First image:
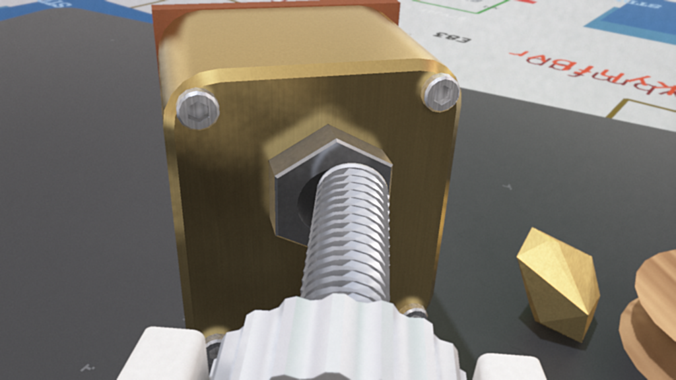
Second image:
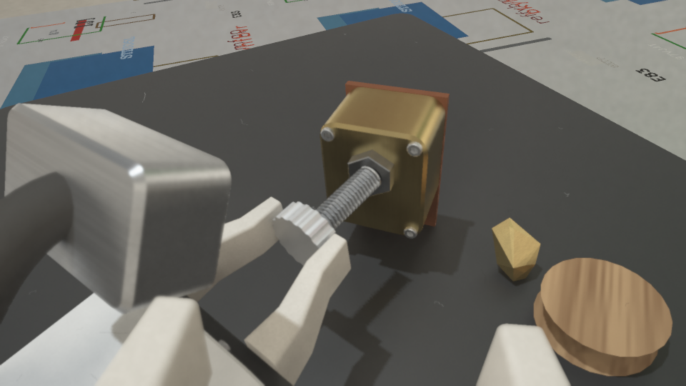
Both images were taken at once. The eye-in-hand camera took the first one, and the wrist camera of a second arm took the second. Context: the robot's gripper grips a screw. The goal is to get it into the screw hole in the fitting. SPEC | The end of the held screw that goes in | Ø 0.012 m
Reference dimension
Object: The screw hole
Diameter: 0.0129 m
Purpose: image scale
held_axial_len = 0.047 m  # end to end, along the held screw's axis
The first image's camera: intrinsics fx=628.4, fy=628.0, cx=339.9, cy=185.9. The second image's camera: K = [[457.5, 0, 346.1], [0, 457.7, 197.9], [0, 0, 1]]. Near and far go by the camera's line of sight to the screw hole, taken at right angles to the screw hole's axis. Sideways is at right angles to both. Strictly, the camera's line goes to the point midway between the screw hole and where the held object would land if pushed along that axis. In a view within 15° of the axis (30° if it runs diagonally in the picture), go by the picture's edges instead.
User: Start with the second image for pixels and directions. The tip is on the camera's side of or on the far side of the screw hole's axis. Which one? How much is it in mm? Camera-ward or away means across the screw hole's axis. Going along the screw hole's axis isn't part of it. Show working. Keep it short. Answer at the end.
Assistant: The second image: tip at (370, 176), screw hole at (368, 177)
The first image: tip at (352, 191), screw hole at (334, 201)
Let g be the gap along the axis, d the offset away from the second image's camera, and s the offset to the right in the second image
s ≈ 0.5 mm
In the second image it looks -0.9 mm out along the axis: 0.68 g + 0.74 d = -0.9
In the first image it looks 3.4 mm across the axis (right is positive): -0.74 d + 0.67 s = 3.4
Solving: g = 3.2 mm, d = -4.1 mm
Answer: camera's side, 4.1 mm

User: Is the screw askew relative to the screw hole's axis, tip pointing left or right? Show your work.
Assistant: Tip at (370, 176)
30 mm back along its center line: (326, 218)
If it were straight, that would be at (346, 220)
The difference has a component of 18.5 px left
At about 2.45 px/mm, that's 18.5 / 2.45 = 7.6 mm
Its back end leans asin(7.6 / 30) = 15° that way, so its tip points right
Answer: right

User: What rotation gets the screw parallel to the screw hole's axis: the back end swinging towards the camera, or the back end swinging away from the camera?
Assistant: towards
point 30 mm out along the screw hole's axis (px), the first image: (393, 320)
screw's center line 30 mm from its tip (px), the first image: (342, 332)
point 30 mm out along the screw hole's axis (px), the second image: (344, 220)
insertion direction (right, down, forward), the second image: [0.36, -0.62, 0.69]
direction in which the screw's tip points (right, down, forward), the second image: [0.63, -0.60, 0.49]
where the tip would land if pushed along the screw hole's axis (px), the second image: (372, 172)
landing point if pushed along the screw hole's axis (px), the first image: (347, 181)
